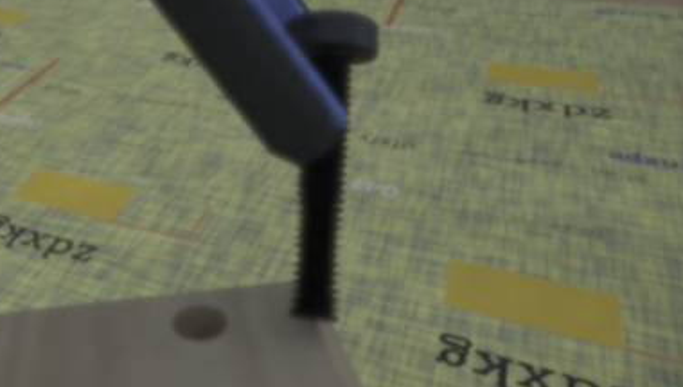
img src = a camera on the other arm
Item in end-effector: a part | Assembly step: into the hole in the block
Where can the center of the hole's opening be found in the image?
(199, 322)

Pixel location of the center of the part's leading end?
(313, 318)

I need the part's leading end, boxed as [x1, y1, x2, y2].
[287, 315, 339, 322]

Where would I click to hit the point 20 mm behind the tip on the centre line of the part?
(327, 68)

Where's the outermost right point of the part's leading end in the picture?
(338, 321)

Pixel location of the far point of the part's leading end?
(309, 316)

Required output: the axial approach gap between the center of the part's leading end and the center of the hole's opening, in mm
1 mm

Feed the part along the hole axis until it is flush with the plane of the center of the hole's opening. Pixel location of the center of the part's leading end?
(313, 330)

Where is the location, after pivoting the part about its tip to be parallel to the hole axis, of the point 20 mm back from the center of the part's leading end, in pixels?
(314, 73)

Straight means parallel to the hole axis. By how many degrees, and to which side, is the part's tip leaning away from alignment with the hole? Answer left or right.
6 degrees, left

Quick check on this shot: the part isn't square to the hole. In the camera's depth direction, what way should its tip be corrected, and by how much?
Away from the camera, 33°

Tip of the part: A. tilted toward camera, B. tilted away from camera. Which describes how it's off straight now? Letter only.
A

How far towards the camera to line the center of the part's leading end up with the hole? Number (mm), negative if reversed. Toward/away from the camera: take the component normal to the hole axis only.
-1
